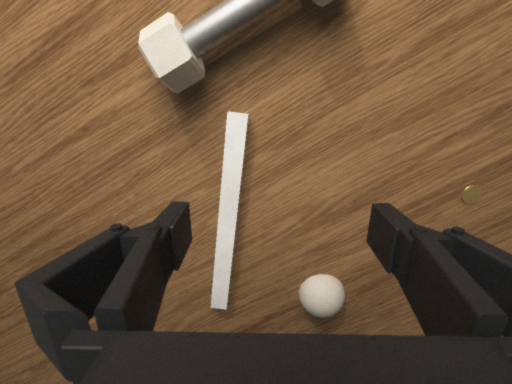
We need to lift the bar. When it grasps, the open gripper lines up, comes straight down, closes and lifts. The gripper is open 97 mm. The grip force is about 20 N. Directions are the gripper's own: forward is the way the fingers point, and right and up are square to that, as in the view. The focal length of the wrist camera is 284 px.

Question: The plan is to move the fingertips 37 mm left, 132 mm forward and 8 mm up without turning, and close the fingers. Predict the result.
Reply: It's held firmly, and lifts cleanly.
